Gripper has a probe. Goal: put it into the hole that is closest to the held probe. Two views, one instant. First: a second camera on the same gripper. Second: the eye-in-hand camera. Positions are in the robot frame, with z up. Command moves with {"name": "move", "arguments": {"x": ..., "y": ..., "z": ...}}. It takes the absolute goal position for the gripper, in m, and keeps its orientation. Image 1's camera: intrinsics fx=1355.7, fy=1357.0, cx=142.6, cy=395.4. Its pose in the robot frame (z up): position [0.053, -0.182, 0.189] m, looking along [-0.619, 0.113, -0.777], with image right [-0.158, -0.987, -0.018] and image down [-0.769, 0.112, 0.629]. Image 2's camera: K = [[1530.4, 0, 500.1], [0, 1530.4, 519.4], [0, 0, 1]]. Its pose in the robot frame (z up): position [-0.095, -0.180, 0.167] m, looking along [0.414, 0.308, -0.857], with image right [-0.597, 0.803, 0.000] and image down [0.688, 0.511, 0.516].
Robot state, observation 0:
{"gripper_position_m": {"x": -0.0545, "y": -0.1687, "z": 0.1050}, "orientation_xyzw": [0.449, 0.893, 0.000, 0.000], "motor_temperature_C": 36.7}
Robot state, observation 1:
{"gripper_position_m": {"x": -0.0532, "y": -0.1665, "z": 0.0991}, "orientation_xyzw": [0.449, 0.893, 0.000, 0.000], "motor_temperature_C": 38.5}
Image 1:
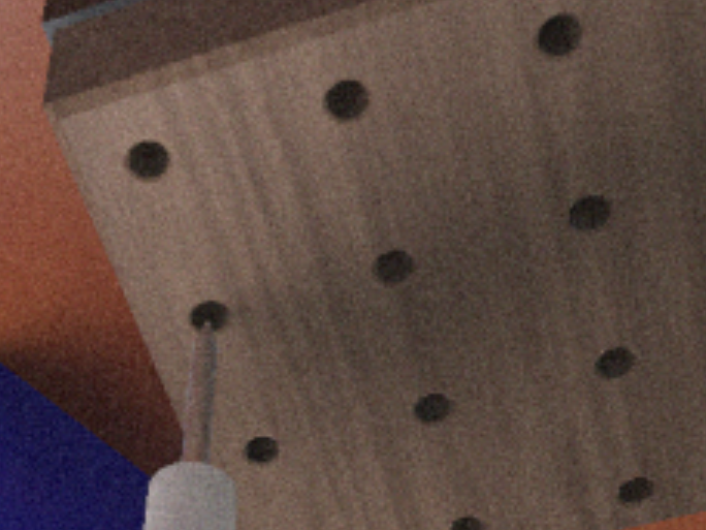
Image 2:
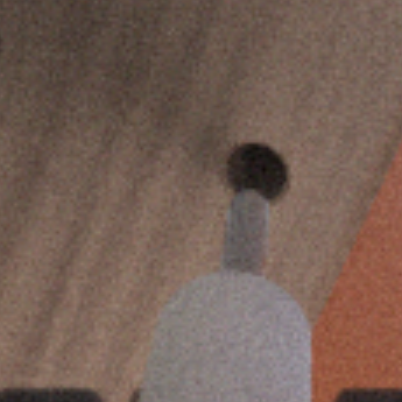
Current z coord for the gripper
0.0991 m
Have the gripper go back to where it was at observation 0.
{"name": "move", "arguments": {"x": -0.0545, "y": -0.1687, "z": 0.1050}}
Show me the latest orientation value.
[0.449, 0.893, 0.000, 0.000]
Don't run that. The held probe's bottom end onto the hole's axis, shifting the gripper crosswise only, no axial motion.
{"name": "move", "arguments": {"x": -0.0539, "y": -0.1669, "z": 0.0991}}
